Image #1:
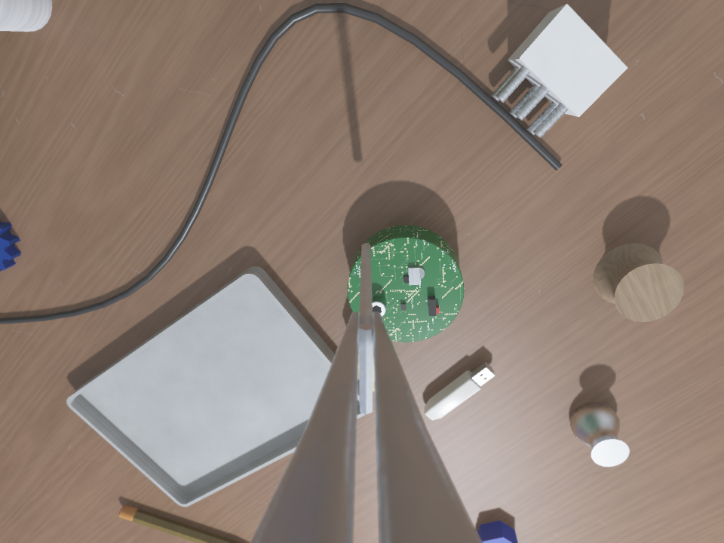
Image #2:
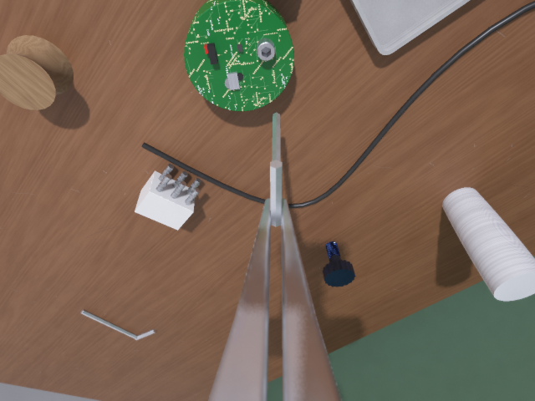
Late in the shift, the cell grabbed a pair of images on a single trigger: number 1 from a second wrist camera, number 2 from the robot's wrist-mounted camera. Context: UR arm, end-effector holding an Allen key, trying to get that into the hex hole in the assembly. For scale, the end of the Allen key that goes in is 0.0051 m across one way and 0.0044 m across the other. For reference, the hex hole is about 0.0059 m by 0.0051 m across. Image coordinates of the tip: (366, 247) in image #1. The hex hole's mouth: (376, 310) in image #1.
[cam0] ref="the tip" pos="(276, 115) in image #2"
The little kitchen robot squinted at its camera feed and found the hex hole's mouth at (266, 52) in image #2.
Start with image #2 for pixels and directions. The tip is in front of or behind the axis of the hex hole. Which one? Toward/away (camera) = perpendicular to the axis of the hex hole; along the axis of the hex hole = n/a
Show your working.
Image #2: tip at (276, 115), hex hole at (266, 52)
Image #1: tip at (366, 247), hex hole at (376, 310)
Let g be the gap along the axis, d the offset away from image #2's camera, and s the offset to the right in image #2
s ≈ -0.5 mm
In image #2 it looks 36.1 mm out along the axis: 0.34 g + 0.94 d = 36.1
In image #1 it looks -29.8 mm out along the axis: 0.47 g - 0.85 d + 0.24 s = -29.8
Solving: g = 3.8 mm, d = 37.0 mm
So: behind

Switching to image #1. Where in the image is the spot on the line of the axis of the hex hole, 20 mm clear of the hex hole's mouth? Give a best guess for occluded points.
(373, 329)

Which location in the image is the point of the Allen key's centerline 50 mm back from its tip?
(366, 288)

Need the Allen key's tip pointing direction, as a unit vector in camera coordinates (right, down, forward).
[0.00, -0.38, 0.93]

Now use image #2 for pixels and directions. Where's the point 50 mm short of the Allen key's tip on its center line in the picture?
(276, 167)

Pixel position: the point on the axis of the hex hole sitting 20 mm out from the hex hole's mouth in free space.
(268, 66)

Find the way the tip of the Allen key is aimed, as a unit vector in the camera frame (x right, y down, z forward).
[0.02, -0.70, 0.72]

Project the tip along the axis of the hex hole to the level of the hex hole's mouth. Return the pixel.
(275, 112)

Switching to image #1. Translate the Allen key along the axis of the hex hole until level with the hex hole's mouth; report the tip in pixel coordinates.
(366, 244)
